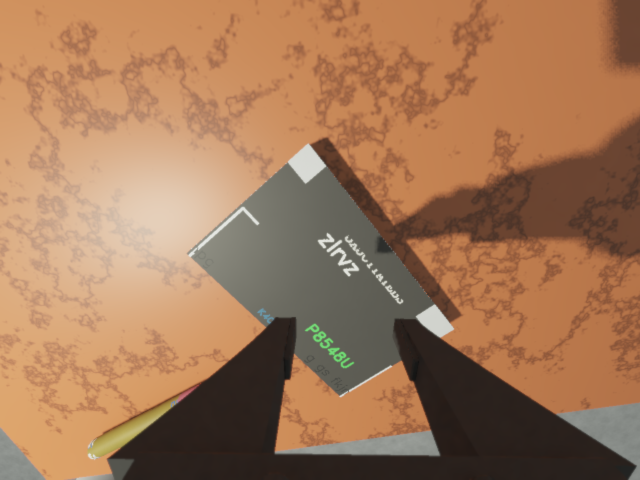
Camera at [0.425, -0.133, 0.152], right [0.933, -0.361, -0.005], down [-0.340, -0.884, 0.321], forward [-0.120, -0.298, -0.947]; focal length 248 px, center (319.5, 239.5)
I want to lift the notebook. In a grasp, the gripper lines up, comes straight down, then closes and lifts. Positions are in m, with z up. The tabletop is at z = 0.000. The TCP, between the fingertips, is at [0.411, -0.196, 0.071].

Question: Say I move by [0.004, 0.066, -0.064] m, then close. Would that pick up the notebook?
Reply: No

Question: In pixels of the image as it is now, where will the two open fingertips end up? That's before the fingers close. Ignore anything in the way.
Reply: [268, 156] and [336, 156]
